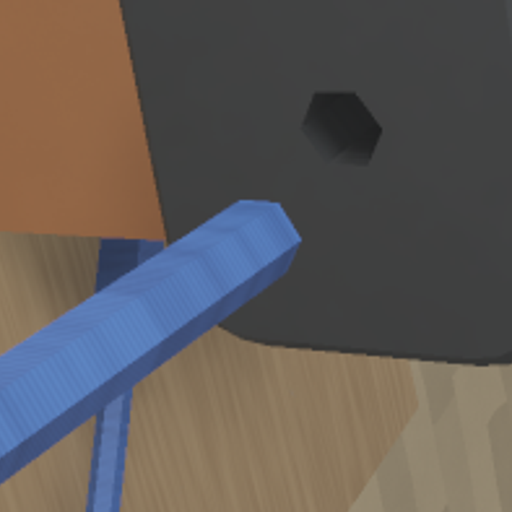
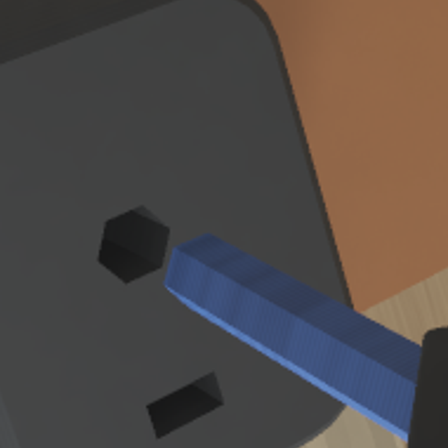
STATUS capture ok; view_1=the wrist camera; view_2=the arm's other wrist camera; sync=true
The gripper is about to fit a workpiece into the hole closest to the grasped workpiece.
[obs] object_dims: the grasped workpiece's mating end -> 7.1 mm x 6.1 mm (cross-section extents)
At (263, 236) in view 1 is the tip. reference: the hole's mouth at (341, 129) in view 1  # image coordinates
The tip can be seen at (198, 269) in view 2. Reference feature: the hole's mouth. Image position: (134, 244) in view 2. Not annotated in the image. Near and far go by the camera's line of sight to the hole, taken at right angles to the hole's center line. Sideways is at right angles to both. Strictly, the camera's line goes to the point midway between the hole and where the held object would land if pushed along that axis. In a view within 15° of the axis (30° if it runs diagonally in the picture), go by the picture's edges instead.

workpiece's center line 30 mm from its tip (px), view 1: (60, 377)
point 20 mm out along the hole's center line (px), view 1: (239, 214)
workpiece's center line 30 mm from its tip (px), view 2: (377, 372)
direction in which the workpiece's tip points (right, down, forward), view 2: [-0.64, -0.17, 0.75]
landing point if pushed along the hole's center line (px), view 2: (116, 229)
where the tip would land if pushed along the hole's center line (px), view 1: (358, 152)
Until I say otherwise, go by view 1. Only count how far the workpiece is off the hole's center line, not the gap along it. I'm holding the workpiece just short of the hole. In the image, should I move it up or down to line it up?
up
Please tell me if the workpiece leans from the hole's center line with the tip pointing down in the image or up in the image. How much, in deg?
down, 4°
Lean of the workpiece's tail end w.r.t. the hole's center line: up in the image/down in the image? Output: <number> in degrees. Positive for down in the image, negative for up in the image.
-4
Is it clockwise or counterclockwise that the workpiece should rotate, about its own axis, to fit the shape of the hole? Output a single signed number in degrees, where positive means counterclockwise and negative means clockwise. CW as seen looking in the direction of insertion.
2
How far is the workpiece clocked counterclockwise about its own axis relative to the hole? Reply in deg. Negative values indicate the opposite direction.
-2
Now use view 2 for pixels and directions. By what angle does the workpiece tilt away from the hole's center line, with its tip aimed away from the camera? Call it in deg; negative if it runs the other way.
-4
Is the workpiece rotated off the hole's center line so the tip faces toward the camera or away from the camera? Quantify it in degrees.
toward, 4°
